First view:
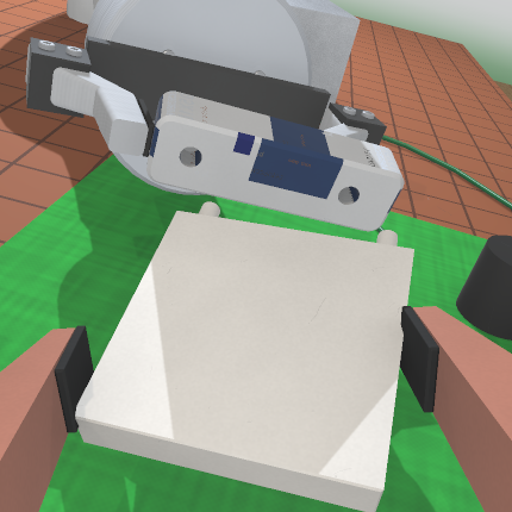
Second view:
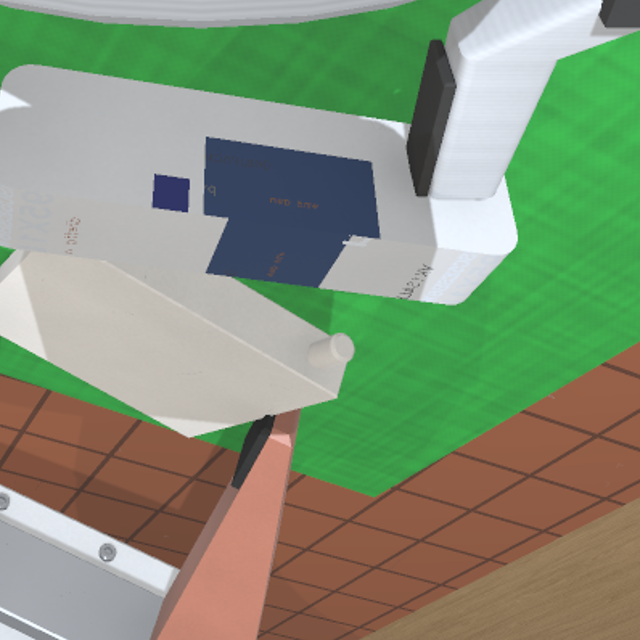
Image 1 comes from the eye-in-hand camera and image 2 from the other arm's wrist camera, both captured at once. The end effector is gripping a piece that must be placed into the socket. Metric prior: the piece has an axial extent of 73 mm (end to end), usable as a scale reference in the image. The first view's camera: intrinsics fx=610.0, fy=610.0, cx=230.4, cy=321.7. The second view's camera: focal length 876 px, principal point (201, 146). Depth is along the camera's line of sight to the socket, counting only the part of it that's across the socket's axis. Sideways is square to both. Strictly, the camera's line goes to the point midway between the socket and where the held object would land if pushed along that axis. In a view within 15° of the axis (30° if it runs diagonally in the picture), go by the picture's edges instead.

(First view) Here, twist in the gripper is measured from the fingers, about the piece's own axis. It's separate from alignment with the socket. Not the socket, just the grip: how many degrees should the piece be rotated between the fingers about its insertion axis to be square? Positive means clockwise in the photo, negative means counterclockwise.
-2°
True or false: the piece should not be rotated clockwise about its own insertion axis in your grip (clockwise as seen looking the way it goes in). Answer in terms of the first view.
True
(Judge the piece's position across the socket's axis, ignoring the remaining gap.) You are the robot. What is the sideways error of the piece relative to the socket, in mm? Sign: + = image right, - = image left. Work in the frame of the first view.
+4.9 mm
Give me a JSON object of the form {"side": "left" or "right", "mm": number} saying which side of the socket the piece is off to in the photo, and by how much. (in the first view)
{"side": "right", "mm": 4.9}
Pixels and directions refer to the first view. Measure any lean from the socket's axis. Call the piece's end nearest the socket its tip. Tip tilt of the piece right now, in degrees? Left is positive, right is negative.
-18°
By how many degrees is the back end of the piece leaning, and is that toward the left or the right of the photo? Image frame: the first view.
18°, toward the left.
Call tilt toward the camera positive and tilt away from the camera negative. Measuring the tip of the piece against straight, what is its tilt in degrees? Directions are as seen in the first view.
+3°
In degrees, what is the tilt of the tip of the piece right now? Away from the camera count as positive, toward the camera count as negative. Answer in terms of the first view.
-3°
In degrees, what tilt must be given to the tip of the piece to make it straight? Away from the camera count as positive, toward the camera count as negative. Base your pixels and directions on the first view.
+3°
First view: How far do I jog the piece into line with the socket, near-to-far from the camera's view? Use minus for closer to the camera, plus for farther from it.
-3.3 mm
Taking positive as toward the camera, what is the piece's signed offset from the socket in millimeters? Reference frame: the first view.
-3.3 mm
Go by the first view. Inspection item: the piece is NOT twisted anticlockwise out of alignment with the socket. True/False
False
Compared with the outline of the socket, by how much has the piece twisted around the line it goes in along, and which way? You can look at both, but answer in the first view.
Anticlockwise, 17°.
